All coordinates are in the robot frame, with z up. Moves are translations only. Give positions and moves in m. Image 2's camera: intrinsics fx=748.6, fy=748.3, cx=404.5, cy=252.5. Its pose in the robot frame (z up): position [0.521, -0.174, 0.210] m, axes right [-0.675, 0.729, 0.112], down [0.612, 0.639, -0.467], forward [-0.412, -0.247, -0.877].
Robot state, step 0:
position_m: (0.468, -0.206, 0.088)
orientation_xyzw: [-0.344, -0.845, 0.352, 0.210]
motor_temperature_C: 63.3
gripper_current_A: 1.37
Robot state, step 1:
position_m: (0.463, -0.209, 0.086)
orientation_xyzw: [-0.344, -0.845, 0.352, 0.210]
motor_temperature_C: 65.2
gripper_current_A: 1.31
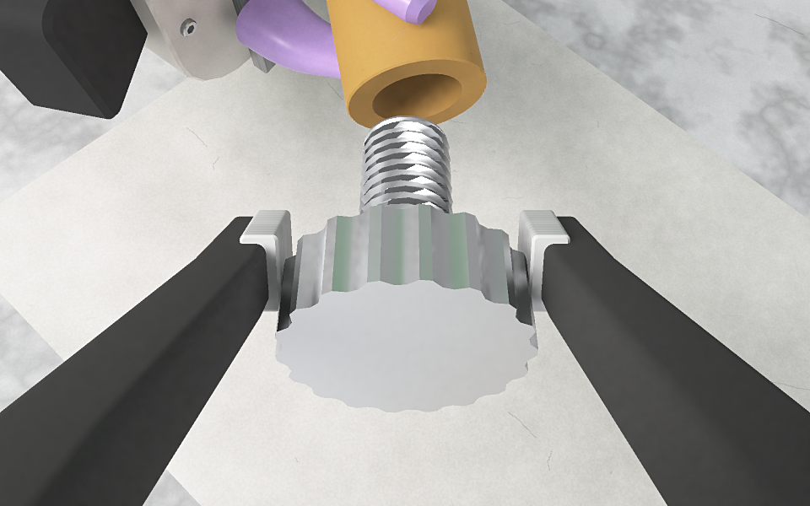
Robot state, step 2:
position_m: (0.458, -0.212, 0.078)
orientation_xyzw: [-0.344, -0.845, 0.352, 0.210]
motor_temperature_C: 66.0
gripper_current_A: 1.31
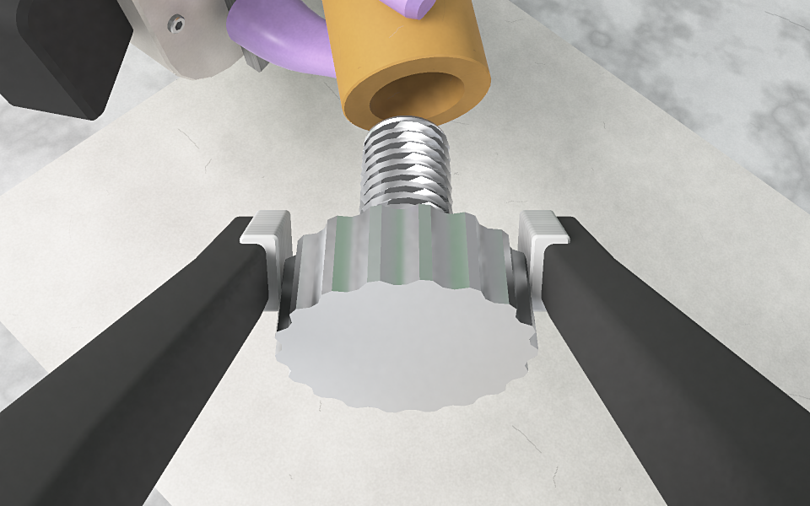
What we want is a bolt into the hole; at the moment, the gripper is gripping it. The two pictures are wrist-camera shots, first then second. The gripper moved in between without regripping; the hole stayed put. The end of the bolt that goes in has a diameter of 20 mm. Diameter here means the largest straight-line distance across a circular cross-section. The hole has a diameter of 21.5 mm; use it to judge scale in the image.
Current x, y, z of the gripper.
(0.458, -0.212, 0.078)

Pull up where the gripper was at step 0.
(0.468, -0.206, 0.088)

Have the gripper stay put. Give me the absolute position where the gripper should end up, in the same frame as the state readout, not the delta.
(0.458, -0.212, 0.078)
